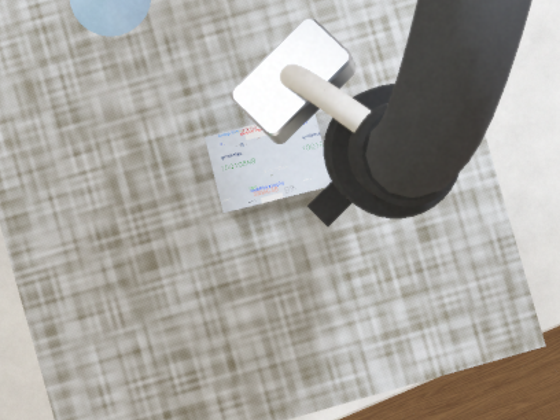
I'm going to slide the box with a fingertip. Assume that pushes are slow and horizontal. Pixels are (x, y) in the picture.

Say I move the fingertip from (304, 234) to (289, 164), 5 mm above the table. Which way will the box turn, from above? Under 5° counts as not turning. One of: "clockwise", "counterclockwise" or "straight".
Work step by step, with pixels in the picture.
In the picture, it goes mostly up.
The center of mass is at (269, 162).
The push's line passes right of the center of mass.
Pushing up, right of the center of mass, turns it counterclockwise.
Answer: counterclockwise
